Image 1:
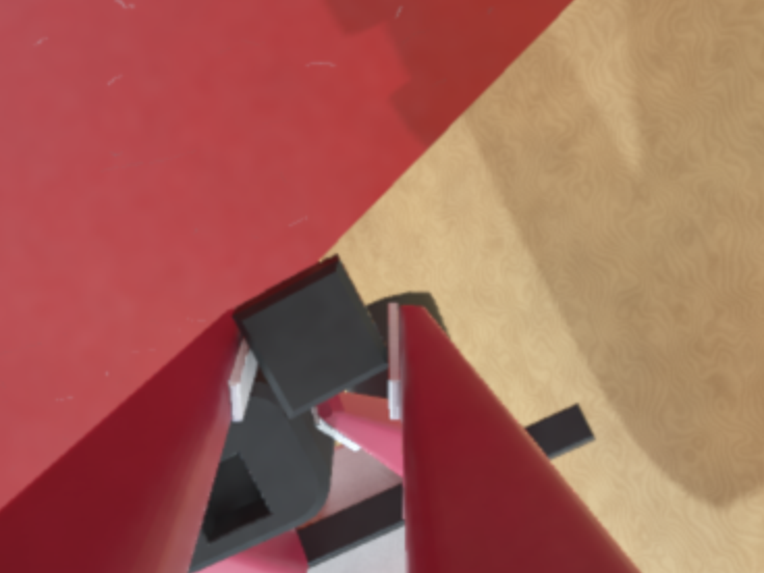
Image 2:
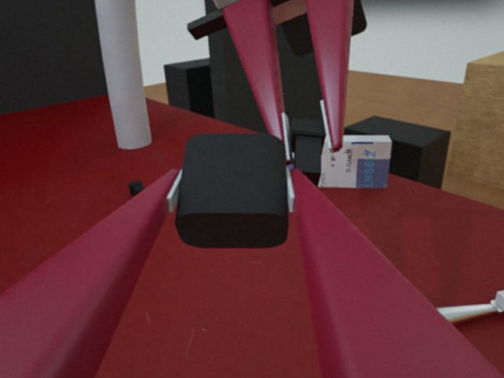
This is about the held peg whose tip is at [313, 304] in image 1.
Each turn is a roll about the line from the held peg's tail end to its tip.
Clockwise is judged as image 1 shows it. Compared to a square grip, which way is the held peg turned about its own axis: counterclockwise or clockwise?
Counterclockwise

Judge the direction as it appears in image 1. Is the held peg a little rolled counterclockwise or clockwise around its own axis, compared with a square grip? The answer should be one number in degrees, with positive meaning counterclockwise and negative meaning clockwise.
27

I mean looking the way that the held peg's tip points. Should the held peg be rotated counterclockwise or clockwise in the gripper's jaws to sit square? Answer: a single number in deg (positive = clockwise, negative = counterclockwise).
27

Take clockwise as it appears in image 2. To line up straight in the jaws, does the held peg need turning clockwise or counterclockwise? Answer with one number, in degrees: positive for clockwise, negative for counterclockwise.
-27
